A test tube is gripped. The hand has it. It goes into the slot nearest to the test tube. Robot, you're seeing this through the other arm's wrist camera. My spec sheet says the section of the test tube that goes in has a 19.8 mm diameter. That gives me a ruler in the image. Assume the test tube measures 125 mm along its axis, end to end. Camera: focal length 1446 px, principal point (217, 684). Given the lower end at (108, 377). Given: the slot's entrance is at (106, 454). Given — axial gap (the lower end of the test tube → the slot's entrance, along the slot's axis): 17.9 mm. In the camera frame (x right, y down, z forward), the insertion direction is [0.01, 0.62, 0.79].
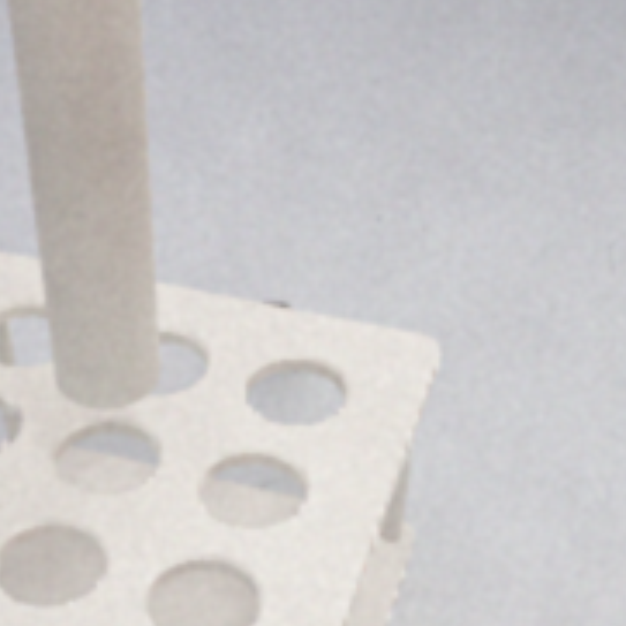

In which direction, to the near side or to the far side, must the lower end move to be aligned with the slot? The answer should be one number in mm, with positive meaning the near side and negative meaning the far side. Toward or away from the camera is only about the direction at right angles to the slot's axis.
1.4
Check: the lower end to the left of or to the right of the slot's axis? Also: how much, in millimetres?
1.6 mm right
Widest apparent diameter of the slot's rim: 106 px
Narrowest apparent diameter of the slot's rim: 72 px
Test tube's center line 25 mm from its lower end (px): (97, 264)
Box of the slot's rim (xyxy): [53, 419, 159, 491]
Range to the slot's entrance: 28.7 cm
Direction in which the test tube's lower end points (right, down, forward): [0.01, 0.62, 0.79]
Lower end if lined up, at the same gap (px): (99, 383)
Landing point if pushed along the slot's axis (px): (114, 448)
